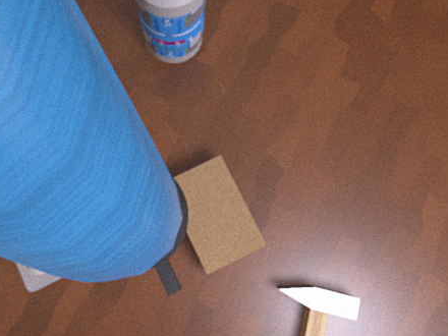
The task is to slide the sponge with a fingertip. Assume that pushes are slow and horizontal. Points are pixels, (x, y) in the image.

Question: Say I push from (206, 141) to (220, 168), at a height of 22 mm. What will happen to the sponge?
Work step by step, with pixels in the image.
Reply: In the image, it goes mostly down.
The center of mass is at (213, 213).
The push's line passes right of the center of mass.
Pushing down, right of the center of mass, turns it clockwise.
Answer: It slides, and turns clockwise by about 5° (seen from above).
